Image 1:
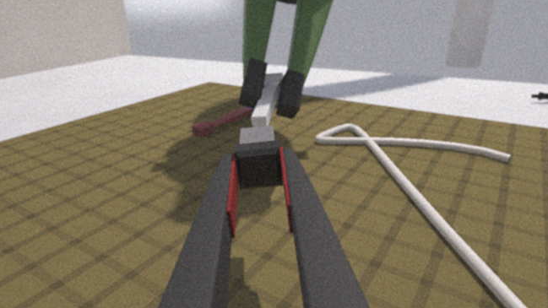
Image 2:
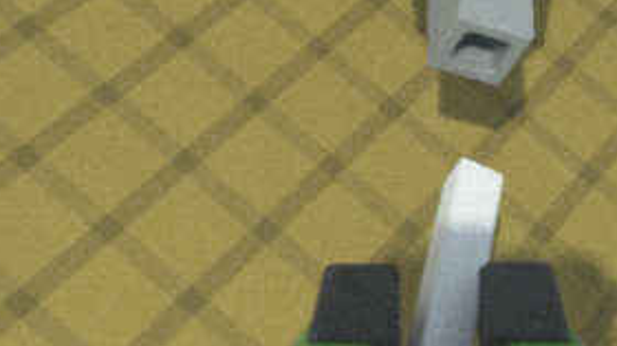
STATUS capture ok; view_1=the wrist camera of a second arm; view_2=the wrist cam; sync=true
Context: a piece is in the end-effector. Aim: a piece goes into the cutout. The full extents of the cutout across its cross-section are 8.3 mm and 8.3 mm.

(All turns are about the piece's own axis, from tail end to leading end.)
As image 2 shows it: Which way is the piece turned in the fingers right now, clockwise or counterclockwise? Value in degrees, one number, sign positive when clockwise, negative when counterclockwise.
25
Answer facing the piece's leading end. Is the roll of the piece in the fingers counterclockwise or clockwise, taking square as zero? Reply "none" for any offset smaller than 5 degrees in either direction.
Counterclockwise
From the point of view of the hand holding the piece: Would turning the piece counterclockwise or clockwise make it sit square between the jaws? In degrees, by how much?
Counterclockwise, 25 degrees
